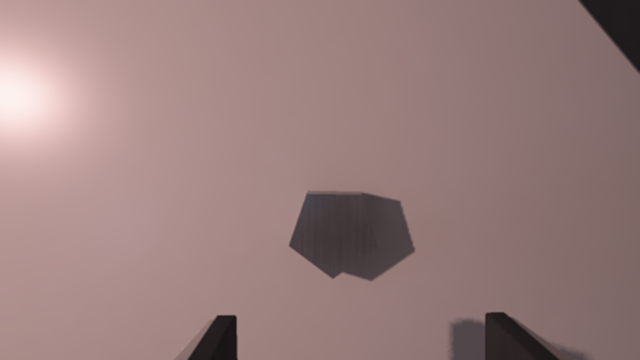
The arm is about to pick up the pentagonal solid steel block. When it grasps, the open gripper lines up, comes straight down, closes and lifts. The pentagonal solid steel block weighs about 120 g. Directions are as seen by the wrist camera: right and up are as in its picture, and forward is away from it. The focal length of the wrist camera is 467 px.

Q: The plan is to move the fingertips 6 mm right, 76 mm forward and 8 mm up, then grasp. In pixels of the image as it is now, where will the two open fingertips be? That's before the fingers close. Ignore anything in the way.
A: (280, 271) and (436, 269)

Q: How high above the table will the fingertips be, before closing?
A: 4 mm

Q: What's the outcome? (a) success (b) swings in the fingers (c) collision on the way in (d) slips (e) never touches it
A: d

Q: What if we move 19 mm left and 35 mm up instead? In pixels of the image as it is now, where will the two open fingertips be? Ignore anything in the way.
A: (170, 229) and (417, 226)

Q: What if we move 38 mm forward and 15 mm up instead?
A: (256, 272) and (447, 270)
